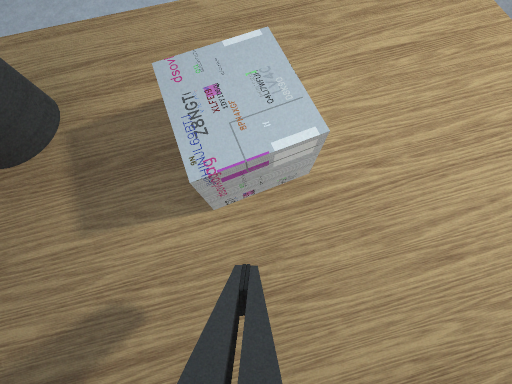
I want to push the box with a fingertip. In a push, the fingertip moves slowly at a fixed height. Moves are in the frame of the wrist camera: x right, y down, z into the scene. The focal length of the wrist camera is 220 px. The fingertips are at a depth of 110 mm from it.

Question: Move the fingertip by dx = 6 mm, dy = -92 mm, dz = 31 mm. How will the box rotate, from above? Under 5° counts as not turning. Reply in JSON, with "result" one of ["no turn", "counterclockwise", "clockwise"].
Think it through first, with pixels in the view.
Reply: The push goes from (246, 276) to (258, 114).
In the view, it goes mostly up.
The center of mass is at (239, 124). Projected to the push's height, it's at (235, 104).
The push's line passes right of the center of mass.
Pushing up, right of the center of mass, turns it counterclockwise.
Answer: {"result": "counterclockwise"}

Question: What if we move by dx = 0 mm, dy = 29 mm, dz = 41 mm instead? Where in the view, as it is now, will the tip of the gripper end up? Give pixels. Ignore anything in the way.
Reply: (249, 296)

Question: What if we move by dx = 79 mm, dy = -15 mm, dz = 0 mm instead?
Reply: (404, 246)

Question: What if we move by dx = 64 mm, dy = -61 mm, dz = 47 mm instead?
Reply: (339, 166)

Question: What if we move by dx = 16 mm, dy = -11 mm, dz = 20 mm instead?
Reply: (274, 244)

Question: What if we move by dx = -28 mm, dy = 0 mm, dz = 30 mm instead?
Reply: (205, 258)
